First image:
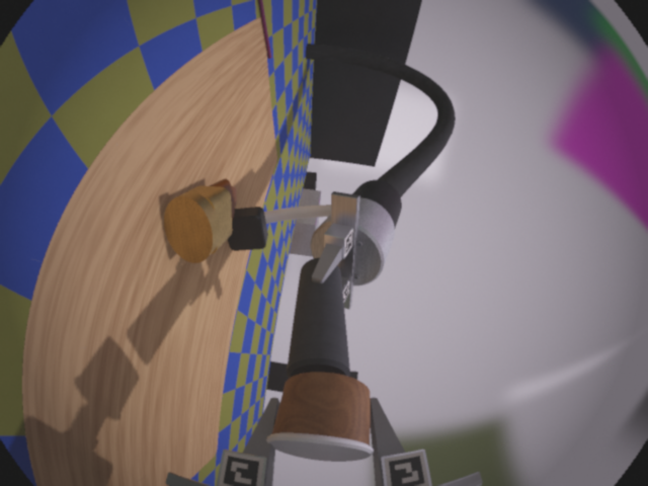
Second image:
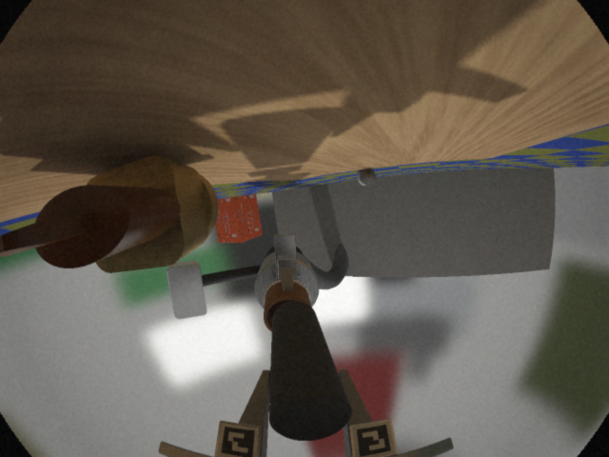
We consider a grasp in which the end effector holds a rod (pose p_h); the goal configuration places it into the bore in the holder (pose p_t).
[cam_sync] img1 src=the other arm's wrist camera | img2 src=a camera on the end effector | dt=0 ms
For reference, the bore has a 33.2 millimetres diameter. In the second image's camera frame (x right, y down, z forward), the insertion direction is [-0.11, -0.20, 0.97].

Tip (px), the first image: (318, 378)
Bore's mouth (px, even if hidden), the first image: (327, 392)
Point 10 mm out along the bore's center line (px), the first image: (329, 374)
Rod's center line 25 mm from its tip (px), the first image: (319, 340)
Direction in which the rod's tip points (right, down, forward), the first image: [0.00, 0.47, -0.88]
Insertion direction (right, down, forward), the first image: [-0.11, 0.47, -0.88]
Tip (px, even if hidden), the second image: (294, 319)
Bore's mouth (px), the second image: (288, 318)
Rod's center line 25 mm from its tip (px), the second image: (297, 338)
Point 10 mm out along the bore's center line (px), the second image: (289, 325)
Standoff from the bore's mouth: 9.3 mm
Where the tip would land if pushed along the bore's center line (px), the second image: (293, 312)
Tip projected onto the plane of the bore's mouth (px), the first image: (315, 394)
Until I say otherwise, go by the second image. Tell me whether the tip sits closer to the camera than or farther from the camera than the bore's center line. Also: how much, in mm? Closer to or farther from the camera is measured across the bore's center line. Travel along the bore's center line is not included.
5.0 mm closer
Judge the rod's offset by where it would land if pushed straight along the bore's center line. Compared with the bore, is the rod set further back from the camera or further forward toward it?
Further forward
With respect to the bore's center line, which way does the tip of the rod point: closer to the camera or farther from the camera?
Farther
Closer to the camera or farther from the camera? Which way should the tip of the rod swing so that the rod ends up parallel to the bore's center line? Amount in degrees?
7° closer
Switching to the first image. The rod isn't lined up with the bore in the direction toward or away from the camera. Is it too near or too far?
Too far
